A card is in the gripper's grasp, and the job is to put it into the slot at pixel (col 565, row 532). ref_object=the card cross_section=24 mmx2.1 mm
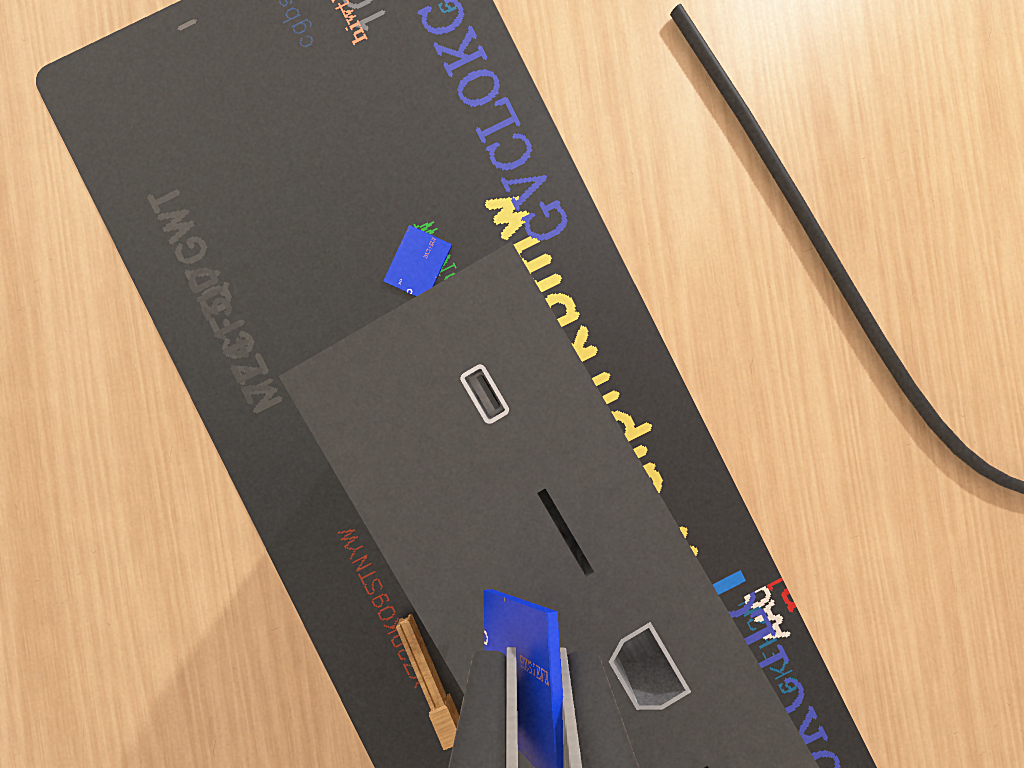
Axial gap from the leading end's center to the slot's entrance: 13 mm
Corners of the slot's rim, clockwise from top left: x=536, y=493, x=545, y=488, x=594, y=572, x=585, y=577
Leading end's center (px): x=488, y=648
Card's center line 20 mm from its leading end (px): x=526, y=675
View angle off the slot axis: 20°

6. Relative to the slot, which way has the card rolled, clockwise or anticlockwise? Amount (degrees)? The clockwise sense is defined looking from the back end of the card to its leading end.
31° clockwise

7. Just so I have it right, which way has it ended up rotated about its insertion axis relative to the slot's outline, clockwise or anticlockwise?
Clockwise

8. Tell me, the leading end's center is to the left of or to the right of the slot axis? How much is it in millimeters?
21 mm left

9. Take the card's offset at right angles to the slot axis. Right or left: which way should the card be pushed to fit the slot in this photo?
It should be pushed to the right.

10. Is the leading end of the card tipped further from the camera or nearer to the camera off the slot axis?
Further

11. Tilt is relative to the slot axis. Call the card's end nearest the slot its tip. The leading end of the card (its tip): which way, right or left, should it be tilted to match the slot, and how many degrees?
Right, 24°
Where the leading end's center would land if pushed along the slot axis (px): x=491, y=618
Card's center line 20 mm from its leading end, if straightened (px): x=484, y=716
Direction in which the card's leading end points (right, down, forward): [-0.39, 0.29, 0.88]

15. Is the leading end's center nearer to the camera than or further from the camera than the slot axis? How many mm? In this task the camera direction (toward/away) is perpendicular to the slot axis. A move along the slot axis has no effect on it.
19 mm further

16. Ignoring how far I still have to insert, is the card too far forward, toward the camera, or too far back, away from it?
It's too far back.
